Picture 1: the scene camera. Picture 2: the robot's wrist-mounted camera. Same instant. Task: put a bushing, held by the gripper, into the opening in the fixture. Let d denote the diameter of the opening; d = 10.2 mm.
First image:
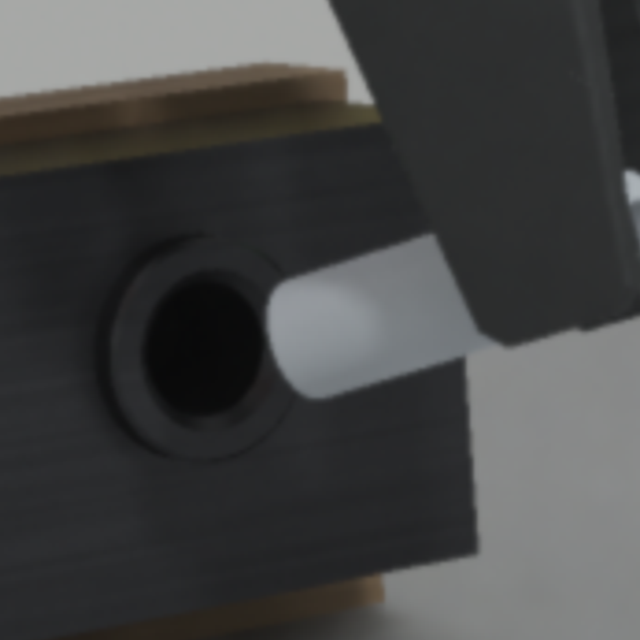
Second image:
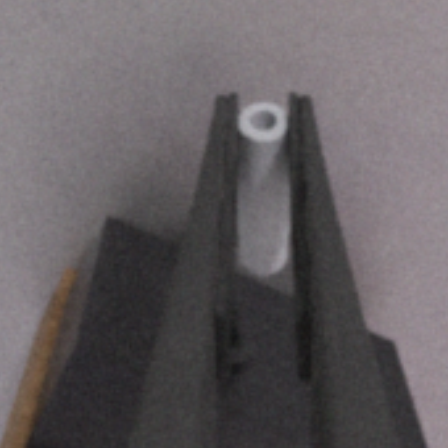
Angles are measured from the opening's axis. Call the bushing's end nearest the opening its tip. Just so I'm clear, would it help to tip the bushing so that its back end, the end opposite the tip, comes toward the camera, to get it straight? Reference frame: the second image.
No

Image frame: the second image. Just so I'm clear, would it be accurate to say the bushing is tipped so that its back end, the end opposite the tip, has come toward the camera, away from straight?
Yes

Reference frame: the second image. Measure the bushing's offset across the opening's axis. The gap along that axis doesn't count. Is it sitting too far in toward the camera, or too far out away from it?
Too far in toward the camera

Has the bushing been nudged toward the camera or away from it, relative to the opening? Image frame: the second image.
Toward it

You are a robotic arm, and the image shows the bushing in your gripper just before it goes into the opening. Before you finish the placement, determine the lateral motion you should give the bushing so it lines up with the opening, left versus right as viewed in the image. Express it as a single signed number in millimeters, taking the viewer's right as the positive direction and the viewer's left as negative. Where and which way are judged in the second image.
-2 mm

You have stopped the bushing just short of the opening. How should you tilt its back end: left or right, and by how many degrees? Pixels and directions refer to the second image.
Right, 19°
